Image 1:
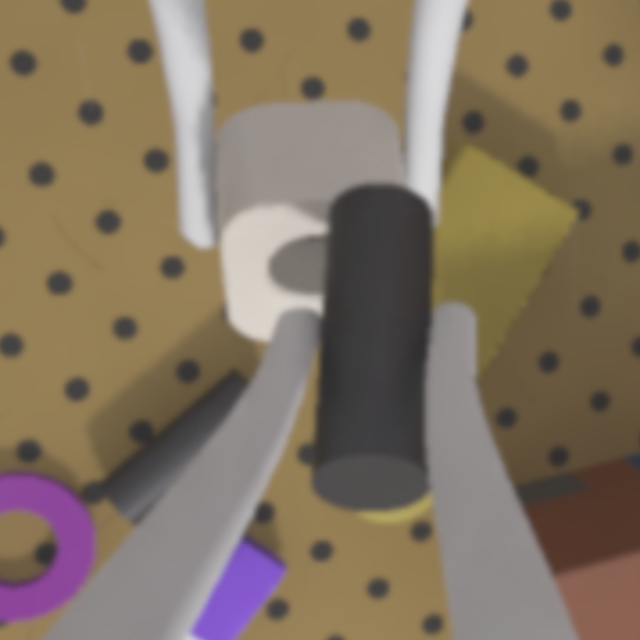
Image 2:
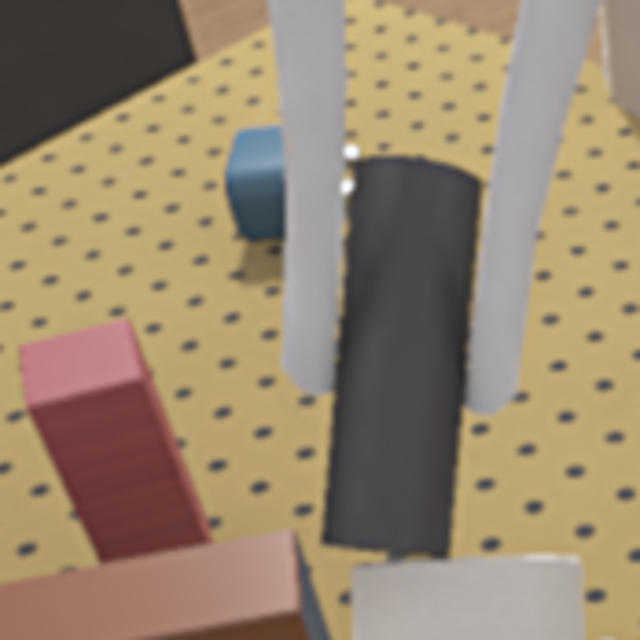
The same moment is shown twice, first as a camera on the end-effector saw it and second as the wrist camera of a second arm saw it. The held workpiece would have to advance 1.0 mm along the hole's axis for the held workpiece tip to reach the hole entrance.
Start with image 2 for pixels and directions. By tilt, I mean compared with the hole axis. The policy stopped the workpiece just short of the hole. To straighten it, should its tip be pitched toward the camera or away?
Its tip should be pitched toward the camera.
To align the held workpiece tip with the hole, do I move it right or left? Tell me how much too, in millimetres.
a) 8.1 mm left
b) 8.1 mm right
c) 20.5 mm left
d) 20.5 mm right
b
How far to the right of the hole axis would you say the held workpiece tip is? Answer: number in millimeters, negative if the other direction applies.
-8.1
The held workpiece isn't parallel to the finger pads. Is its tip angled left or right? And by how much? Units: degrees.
0 degrees
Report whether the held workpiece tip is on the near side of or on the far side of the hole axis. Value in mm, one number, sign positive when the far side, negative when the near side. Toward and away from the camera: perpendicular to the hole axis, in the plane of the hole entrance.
-10.8
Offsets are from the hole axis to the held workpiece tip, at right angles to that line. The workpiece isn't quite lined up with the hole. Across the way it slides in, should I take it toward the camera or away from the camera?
away
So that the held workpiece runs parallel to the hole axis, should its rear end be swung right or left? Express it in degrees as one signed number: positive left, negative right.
7
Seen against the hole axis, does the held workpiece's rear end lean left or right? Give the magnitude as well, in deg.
Right, 7 degrees
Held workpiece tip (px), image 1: [381, 216]
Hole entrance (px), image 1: [322, 268]
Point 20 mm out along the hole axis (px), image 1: [335, 403]
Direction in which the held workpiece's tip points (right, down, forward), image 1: [-0.04, -0.80, 0.60]
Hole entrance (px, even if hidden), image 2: [466, 566]
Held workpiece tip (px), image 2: [385, 552]
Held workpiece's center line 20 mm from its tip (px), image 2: [403, 348]
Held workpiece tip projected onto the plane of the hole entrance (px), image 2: [386, 562]
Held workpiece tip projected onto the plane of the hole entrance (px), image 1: [380, 210]
